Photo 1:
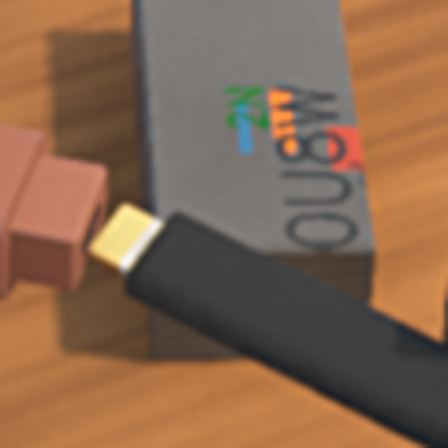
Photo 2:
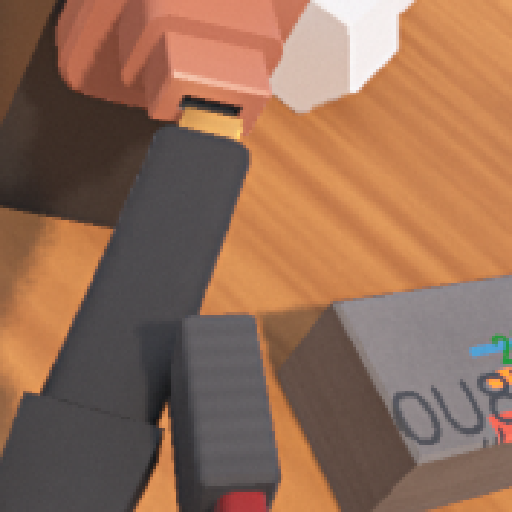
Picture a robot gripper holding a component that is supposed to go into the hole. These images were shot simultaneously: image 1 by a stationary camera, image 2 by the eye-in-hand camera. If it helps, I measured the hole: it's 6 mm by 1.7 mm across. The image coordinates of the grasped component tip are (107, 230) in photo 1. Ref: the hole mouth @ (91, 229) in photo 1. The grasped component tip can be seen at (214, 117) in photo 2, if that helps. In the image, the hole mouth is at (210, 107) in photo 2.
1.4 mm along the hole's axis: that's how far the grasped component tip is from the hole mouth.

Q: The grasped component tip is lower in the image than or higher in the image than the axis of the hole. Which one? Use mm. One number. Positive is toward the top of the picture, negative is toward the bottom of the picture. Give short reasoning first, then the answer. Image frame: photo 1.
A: Tip at (107, 230), hole at (91, 229)
Gap along the axis ≈ 1.4 mm
Pushed straight in, it lands at (91, 227)
Its miss has a component of 1.8 px toward the top of the picture
Scale that way ≈ 11.19 px/mm
Offset = 1.8 / 11.19 = 0.2 mm
So: 0.2
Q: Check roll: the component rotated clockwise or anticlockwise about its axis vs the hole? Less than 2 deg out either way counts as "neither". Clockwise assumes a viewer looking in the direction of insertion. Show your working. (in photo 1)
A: Across its tip, its midline runs from (89, 253) to (125, 207)
Matched to the hole, that would run from (88, 246) to (125, 213)
So it's rolled about 17° anticlockwise
So: anticlockwise
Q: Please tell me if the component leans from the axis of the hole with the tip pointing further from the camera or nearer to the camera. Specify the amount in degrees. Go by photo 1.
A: 16 deg further
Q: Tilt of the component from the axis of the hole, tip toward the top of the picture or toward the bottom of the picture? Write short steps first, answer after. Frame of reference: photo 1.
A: Tip at (107, 230)
30 mm back along its center line: (392, 374)
If it were straight, that would be at (439, 292)
The difference has a component of 87.9 px toward the bottom of the picture
At about 11.61 px/mm, that's 87.9 / 11.61 = 7.6 mm
Its rear end leans asin(7.6 / 30) = 15° that way, so its tip points toward the top of the picture
So: up
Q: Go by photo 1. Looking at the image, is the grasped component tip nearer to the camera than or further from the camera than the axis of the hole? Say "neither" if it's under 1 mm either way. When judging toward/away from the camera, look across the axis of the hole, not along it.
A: neither
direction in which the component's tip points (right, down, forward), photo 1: [-0.80, -0.39, 0.46]
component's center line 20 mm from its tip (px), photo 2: (160, 258)
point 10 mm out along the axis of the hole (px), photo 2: (223, 184)
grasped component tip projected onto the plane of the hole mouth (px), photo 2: (212, 107)
